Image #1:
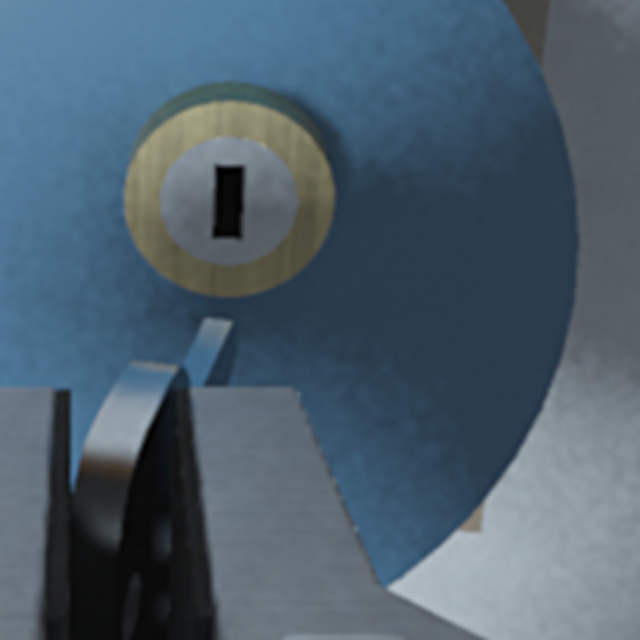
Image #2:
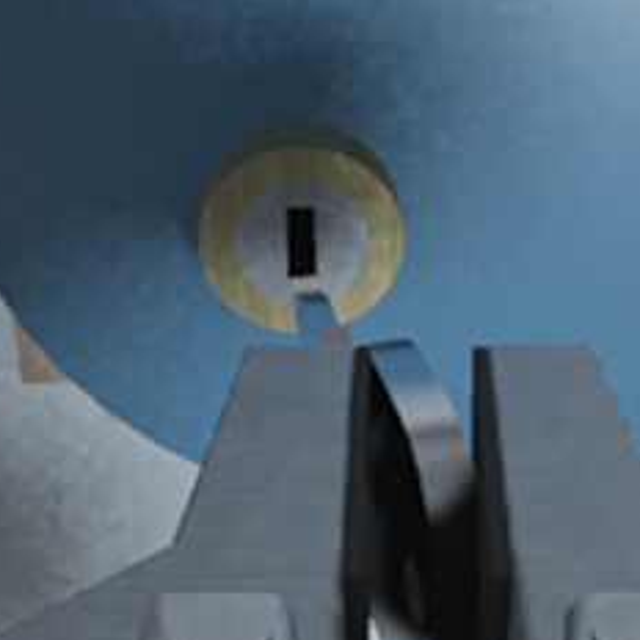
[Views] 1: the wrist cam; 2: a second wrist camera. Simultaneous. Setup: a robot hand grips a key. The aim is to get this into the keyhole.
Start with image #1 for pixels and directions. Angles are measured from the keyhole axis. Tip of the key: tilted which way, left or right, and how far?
12° to the right
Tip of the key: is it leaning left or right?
Right.
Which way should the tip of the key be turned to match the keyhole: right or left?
Left
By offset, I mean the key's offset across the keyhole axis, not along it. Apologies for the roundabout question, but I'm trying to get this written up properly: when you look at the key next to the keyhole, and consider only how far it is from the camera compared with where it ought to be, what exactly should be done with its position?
Move it closer to the camera
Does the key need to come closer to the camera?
Yes.
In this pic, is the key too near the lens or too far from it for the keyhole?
Too far
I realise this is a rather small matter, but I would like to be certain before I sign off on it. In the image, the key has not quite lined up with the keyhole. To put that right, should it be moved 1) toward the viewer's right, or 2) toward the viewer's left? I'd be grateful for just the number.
1
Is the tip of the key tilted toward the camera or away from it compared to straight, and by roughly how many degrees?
Away from the camera, 2°
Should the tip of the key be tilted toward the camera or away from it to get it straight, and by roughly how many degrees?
Toward the camera, 2°
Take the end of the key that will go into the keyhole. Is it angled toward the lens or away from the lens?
Away from the lens
